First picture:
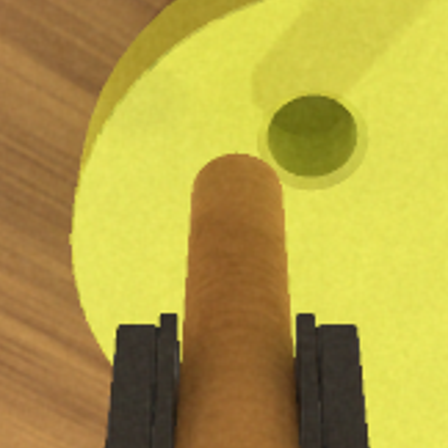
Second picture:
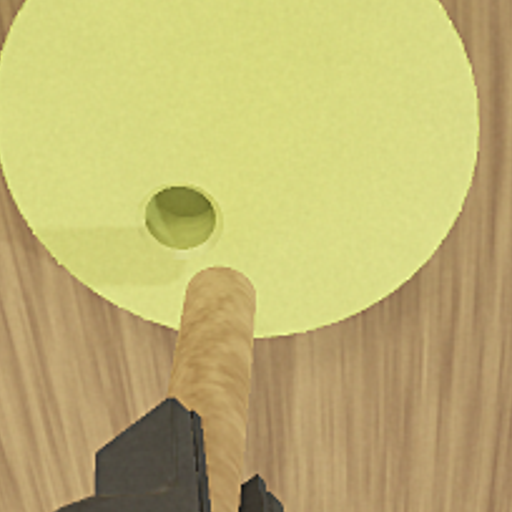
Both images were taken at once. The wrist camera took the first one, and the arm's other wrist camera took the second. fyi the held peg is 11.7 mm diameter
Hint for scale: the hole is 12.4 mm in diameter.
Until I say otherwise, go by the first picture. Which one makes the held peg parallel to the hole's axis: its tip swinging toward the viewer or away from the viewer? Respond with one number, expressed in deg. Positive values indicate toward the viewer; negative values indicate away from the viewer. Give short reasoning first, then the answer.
Tip at [237, 191]
50 mm back along its center line: [237, 407]
If it were straight, that would be at [245, 424]
The difference has a component of 17.4 px toward the viewer
At about 8.13 px/mm, that's 17.4 / 8.13 = 2.1 mm
Its tail end leans asin(2.1 / 50) = 2° that way, so its tip points away from the viewer
=> 2
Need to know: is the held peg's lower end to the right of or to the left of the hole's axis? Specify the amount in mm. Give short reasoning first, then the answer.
Tip at [237, 191], hole at [312, 141]
Gap along the axis ≈ 12.2 mm
Pushed straight in, it lands at [235, 150]
Its miss has a component of 77.5 px to the left
Scale that way ≈ 7.39 px/mm
Offset = 77.5 / 7.39 = 10.5 mm
=> Left, 10.5 mm
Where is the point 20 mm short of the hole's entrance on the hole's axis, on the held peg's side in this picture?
[322, 210]
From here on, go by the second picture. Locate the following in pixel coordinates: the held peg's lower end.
[221, 293]
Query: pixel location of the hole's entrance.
[179, 221]
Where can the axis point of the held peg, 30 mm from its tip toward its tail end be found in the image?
[206, 406]
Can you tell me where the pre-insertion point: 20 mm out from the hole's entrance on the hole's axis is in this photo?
[169, 277]
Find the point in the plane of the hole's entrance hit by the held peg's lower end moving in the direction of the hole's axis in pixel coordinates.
[224, 259]
